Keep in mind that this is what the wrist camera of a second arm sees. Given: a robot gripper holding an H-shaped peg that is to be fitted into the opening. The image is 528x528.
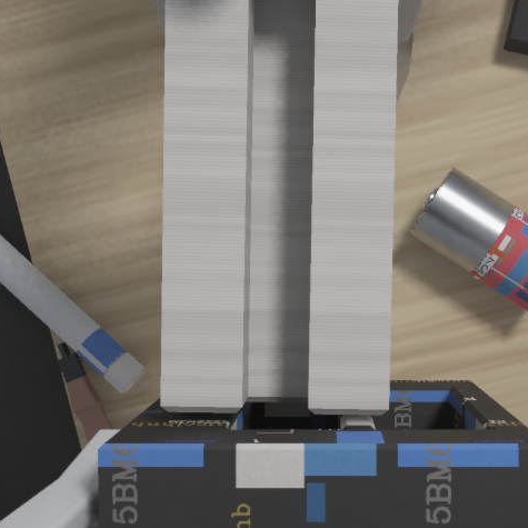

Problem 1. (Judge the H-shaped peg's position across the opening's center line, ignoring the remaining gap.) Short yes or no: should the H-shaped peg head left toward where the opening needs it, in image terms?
No

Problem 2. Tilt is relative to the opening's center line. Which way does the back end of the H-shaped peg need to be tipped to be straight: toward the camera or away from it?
The back end needs to be tipped toward the camera.

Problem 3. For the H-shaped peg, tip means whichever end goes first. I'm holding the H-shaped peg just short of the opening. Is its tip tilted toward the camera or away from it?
Toward the camera.
